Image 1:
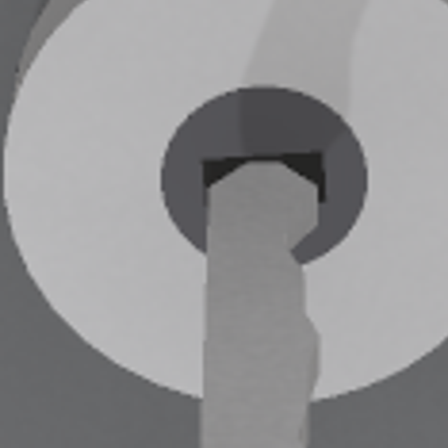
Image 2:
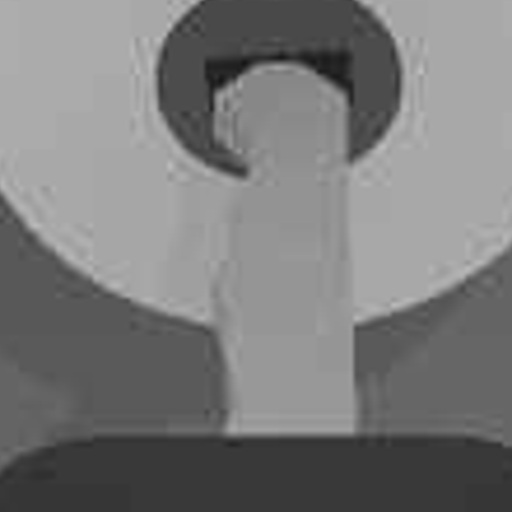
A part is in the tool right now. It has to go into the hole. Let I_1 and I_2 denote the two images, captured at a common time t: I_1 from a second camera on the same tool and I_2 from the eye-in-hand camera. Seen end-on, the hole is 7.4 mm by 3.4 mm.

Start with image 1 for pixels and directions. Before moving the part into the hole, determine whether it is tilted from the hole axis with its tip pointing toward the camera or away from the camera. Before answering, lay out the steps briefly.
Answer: Tip at [264, 181]
20 mm back along its center line: [264, 361]
If it were straight, that would be at [262, 345]
The difference has a component of 16.2 px away from the camera
At about 15.87 px/mm, that's 16.2 / 15.87 = 1.0 mm
Its rear end leans asin(1.0 / 20) = 3° that way, so its tip points toward the camera
Final answer: toward

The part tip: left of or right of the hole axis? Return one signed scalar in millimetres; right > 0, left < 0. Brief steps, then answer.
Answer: Tip at [264, 181], hole at [264, 180]
Gap along the axis ≈ 0.2 mm
Pushed straight in, it lands at [264, 179]
Its miss has a component of 0.1 px left
Scale that way ≈ 16.48 px/mm
Offset = 0.1 / 16.48 = 0.0 mm
Final answer: 0.0

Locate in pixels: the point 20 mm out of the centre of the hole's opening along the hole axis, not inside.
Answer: [263, 343]

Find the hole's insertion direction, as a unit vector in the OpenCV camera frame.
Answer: [0.00, -0.47, 0.88]

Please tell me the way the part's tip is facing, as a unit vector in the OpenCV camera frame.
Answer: [0.00, -0.51, 0.86]

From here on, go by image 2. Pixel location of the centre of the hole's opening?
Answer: [279, 82]

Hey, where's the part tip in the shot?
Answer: [279, 84]

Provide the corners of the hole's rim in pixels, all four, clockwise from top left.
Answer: [203, 58], [349, 48], [354, 105], [209, 114]

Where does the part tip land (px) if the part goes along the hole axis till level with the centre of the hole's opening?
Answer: [279, 82]
